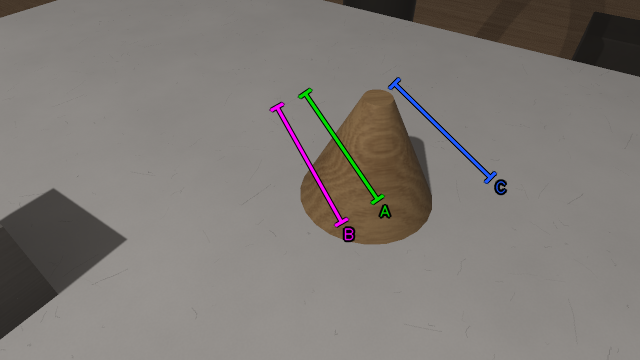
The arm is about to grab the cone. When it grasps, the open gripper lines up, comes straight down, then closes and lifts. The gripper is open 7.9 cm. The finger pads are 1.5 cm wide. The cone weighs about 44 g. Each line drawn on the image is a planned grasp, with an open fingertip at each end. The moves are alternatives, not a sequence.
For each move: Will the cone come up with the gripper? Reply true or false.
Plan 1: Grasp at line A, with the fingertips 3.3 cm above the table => false
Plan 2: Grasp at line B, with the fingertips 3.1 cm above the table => false
